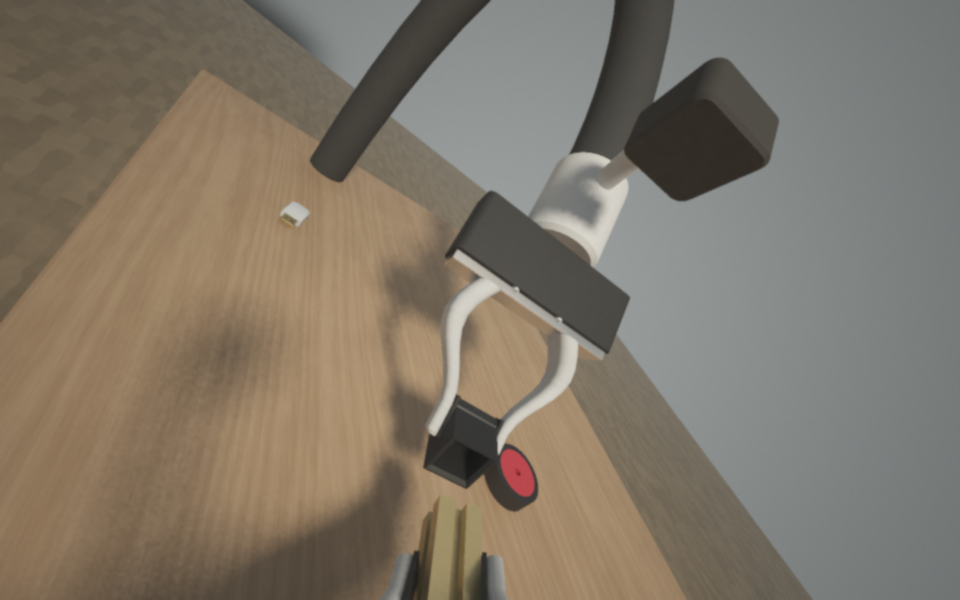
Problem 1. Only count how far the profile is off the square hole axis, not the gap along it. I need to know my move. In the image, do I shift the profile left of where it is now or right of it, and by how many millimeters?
Right of it, 2.2 mm
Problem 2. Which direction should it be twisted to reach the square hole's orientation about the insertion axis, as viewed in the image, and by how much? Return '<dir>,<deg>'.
clockwise,11
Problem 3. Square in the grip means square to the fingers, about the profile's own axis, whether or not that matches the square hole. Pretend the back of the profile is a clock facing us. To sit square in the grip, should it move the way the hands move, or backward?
It should move backward, 25°.
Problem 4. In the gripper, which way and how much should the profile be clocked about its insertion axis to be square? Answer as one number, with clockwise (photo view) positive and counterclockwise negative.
-25°
